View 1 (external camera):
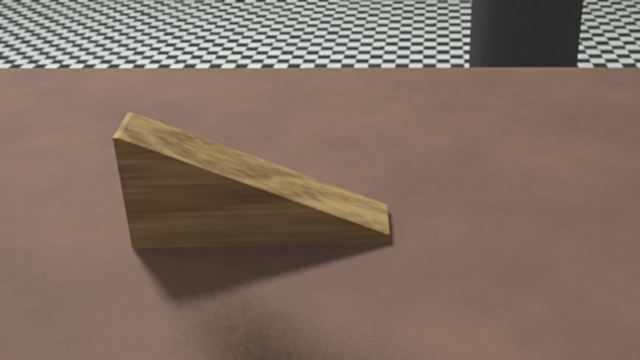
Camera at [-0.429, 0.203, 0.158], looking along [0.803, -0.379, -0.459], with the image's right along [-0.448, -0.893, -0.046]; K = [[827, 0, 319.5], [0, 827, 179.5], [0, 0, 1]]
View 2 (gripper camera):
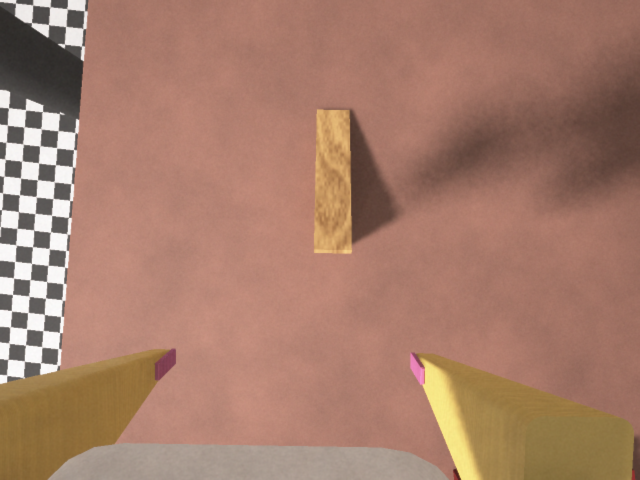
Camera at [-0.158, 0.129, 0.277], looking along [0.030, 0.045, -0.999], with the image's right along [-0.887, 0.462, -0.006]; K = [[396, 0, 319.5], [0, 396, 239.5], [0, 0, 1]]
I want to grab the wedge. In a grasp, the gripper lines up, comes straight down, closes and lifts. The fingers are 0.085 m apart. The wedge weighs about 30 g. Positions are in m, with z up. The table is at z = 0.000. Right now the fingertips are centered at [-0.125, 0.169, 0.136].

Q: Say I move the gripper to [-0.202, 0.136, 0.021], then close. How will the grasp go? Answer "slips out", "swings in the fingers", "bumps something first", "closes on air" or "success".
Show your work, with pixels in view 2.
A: Open fingertips: [321, 194] and [454, 196]
Their height above the table: 0.021 m
Way in: a finger hits the wedge at [321, 197].
Answer: bumps something first

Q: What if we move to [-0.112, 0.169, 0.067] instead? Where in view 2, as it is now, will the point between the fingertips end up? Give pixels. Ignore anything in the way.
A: [280, 324]

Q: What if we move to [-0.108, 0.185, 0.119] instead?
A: [274, 396]

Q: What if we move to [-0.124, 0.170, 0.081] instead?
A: [299, 322]

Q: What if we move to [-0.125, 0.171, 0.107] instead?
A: [299, 338]

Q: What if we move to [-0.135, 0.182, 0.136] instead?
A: [332, 377]

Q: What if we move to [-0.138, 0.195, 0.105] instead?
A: [349, 372]

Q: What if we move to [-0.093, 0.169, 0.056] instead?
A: [253, 334]

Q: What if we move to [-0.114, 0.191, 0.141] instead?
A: [292, 430]
